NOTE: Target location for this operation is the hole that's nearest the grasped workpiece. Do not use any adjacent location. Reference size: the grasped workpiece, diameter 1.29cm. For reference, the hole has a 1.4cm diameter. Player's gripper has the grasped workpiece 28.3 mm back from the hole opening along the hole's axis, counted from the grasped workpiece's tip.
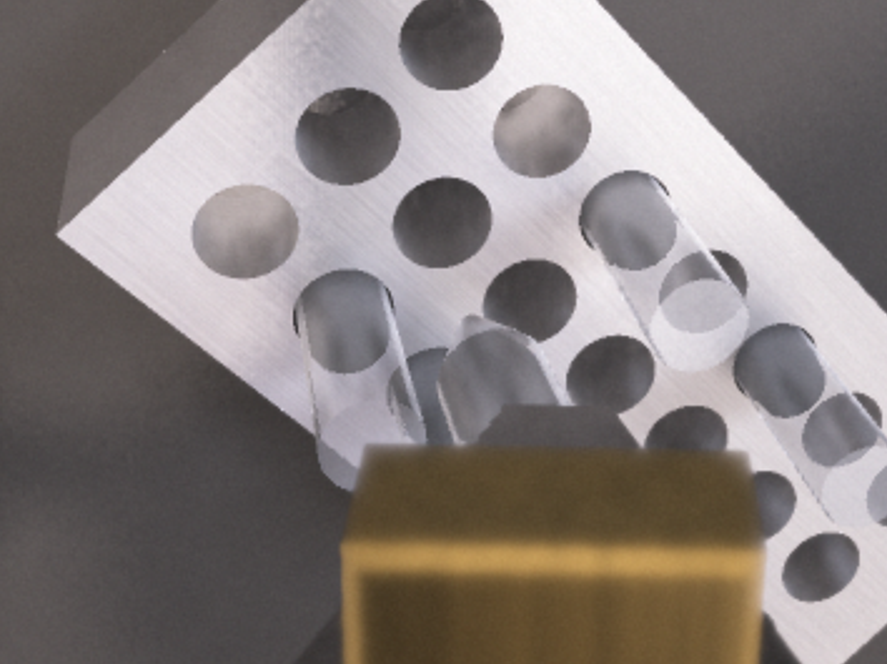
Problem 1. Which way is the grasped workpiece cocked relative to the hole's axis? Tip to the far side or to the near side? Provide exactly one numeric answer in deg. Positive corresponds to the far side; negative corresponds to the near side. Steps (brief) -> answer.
Tip at [470, 326]
10 mm back along its center line: [489, 370]
If it were straight, that would be at [487, 369]
The difference has a component of 2.2 px to the far side
At about 7.39 px/mm, that's 2.2 / 7.39 = 0.3 mm
Its back end leans asin(0.3 / 10) = 2° that way, so its tip points to the near side
Answer: -2
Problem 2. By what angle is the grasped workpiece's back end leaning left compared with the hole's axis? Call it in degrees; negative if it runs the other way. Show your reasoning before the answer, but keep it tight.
Tip at [470, 326]
10 mm back along its center line: [489, 370]
If it were straight, that would be at [487, 369]
The difference has a component of 2.2 px right
At about 8.84 px/mm, that's 2.2 / 8.84 = 0.2 mm
Its back end leans asin(0.2 / 10) = 1° that way, so its tip points left
Answer: -1
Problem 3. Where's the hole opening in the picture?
[442, 223]
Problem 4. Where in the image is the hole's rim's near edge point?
[426, 180]
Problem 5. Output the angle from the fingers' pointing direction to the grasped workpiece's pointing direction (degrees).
17°
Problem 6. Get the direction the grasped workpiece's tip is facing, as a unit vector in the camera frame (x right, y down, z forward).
[-0.30, -0.35, 0.89]
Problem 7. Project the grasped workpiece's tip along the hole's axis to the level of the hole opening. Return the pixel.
[432, 224]
